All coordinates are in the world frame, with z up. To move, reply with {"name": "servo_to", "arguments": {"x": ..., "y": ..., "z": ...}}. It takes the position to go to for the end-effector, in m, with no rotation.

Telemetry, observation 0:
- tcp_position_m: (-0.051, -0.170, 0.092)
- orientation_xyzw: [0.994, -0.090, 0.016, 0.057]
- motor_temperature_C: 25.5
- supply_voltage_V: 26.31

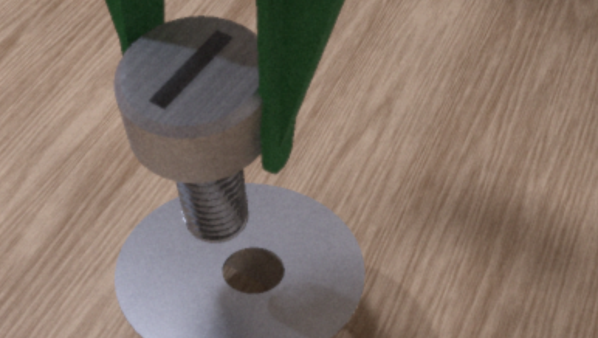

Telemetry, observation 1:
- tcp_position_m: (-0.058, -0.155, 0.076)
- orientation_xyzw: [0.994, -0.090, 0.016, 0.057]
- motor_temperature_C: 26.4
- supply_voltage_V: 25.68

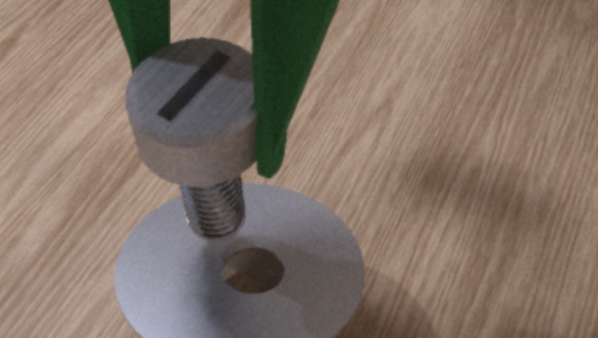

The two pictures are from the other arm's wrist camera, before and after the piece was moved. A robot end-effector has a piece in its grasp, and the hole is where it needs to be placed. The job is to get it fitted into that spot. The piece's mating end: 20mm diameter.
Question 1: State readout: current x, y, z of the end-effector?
(-0.058, -0.155, 0.076)
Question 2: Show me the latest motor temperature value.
26.4 C
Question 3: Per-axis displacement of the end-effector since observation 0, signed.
(-0.007, 0.015, -0.016)
